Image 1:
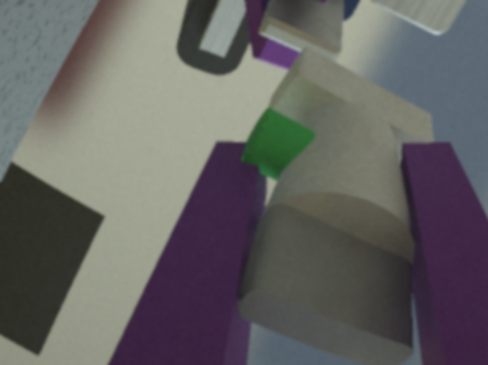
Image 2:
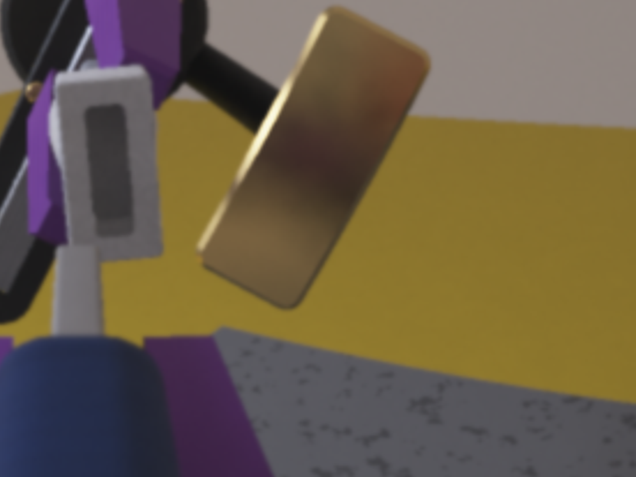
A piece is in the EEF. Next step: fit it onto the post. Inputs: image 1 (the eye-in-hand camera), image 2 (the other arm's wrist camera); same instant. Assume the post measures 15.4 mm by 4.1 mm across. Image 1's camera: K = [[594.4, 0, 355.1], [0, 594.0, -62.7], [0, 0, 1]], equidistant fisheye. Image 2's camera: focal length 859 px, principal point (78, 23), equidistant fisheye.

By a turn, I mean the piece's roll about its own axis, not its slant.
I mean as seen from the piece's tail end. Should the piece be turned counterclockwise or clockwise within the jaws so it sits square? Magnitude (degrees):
30 degrees counterclockwise

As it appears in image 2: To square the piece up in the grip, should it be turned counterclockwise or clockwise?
clockwise

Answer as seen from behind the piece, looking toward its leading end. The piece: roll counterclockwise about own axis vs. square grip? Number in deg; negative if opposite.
-30
